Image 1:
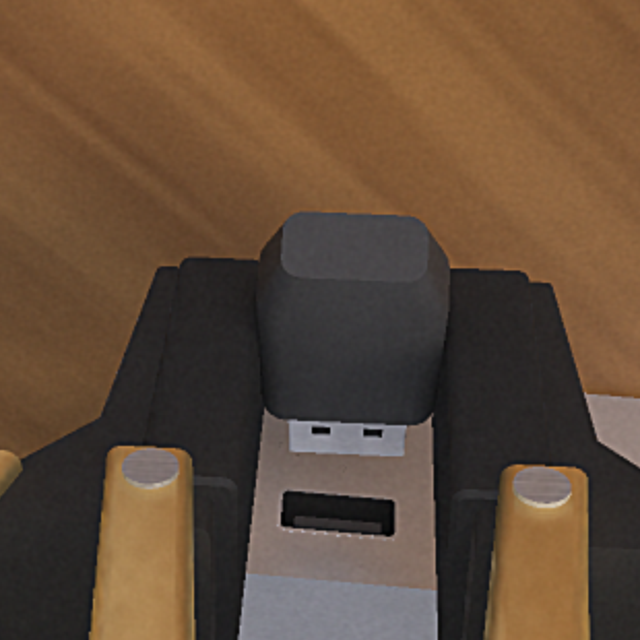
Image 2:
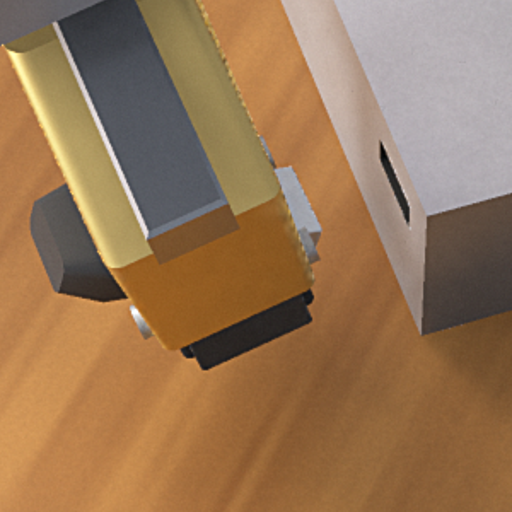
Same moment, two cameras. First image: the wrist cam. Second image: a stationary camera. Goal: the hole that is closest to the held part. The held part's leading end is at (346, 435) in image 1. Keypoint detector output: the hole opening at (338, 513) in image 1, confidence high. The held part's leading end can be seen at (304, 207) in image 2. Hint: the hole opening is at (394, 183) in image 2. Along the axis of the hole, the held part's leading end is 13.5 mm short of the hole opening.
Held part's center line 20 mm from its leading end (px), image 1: (350, 345)

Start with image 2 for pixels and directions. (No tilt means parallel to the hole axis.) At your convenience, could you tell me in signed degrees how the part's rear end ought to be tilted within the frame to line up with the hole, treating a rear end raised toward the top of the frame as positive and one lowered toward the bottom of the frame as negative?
-6°

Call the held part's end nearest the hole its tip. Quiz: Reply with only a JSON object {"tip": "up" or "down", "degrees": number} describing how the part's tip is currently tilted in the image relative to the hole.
{"tip": "down", "degrees": 6}
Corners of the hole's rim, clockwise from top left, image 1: (283, 490), (395, 500), (394, 537), (279, 527)
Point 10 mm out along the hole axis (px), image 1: (345, 456)
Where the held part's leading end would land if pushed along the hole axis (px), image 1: (337, 514)
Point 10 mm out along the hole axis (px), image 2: (327, 201)
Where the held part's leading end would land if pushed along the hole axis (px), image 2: (395, 183)
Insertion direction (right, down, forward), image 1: [-0.05, 0.72, 0.69]

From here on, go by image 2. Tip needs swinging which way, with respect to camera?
Toward the camera.

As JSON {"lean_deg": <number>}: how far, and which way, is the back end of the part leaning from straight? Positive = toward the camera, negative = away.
{"lean_deg": 14}
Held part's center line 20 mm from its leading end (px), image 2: (171, 227)

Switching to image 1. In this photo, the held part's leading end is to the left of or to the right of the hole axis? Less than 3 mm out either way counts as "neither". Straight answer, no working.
neither
